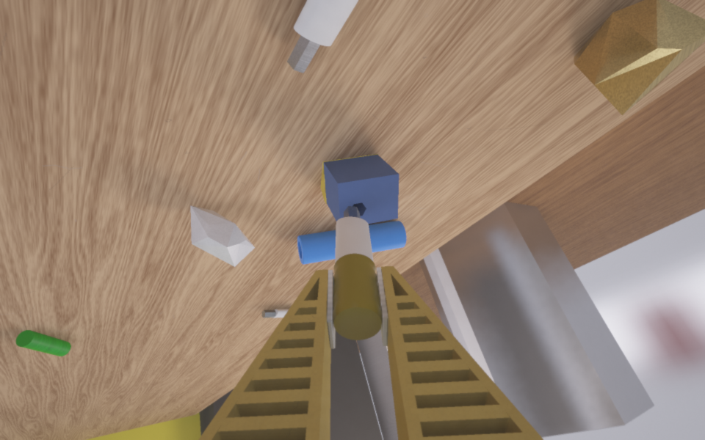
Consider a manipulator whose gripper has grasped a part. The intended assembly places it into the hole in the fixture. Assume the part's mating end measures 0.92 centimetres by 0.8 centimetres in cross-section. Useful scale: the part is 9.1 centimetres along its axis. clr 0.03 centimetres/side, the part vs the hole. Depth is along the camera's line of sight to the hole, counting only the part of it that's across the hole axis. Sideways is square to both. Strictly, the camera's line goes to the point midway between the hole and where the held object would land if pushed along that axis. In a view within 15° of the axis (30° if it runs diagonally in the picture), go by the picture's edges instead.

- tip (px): (351, 212)
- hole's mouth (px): (358, 210)
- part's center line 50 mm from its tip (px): (354, 260)
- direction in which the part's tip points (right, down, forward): [-0.01, -0.43, 0.90]
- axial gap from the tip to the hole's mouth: 1.3 mm
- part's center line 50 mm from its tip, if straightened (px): (383, 262)
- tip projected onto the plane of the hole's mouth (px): (351, 211)
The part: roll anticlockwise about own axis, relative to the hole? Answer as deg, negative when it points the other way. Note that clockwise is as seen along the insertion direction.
-8.7
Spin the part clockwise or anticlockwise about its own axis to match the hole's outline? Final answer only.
anticlockwise
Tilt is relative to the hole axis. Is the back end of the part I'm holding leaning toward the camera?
Yes.
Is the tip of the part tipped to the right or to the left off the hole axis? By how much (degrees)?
right, 11.9°
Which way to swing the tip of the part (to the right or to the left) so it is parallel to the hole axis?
left
